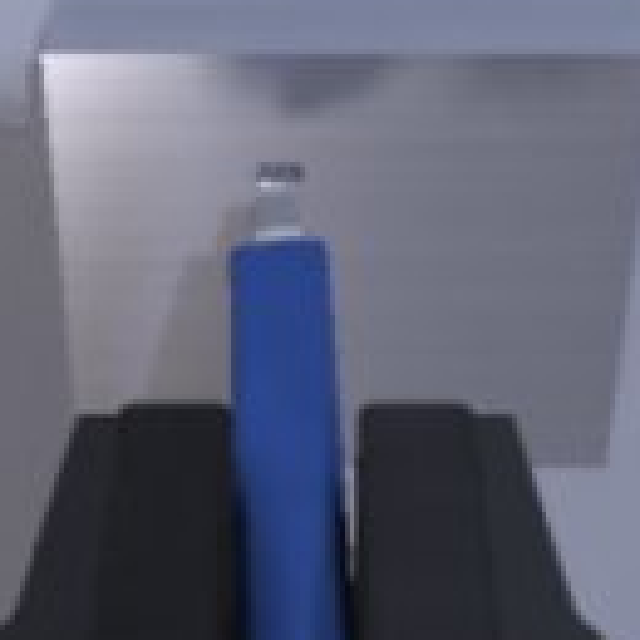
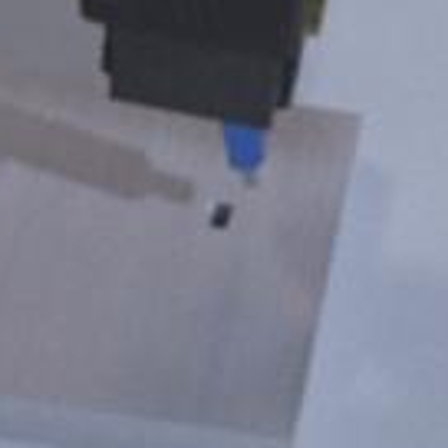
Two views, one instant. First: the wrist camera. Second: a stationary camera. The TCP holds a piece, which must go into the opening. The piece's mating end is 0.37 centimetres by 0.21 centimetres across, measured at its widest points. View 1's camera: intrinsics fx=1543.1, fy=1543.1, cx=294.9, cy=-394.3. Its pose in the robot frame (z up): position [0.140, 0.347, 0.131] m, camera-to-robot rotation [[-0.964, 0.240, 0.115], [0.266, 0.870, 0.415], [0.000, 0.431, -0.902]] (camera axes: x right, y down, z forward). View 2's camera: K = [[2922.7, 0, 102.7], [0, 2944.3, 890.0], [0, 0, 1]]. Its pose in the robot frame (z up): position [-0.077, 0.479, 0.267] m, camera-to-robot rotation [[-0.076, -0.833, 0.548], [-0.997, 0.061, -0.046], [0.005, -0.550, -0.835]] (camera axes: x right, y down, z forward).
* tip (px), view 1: (277, 203)
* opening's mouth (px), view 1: (279, 175)
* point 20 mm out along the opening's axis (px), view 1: (277, 377)
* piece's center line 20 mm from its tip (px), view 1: (288, 452)
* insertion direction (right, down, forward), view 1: [0.00, -0.43, 0.90]
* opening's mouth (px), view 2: (220, 215)
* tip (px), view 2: (253, 175)
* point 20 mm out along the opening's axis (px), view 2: (227, 77)
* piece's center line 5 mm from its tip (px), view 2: (247, 142)
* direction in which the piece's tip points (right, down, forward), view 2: [0.18, 0.53, 0.83]
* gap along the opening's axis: 6.5 mm
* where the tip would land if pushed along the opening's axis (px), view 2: (251, 218)
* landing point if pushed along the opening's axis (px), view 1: (277, 144)
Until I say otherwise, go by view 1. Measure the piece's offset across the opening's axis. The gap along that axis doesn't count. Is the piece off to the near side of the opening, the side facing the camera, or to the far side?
near
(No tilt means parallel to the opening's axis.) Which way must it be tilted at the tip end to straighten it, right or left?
right
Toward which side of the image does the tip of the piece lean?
Left
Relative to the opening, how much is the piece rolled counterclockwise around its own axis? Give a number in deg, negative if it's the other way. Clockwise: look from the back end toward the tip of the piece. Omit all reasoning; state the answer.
5.8
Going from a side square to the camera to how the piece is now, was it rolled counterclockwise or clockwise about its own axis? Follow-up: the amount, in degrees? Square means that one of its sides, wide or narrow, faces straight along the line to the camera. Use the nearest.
Hard to tell from this view: probably between 19.0 degrees clockwise and 17.0 degrees counterclockwise. I'd look again from closer, or from another side.
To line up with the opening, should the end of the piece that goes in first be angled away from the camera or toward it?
away
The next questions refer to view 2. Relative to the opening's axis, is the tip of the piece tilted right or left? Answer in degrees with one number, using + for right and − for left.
10.8
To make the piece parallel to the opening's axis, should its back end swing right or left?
right
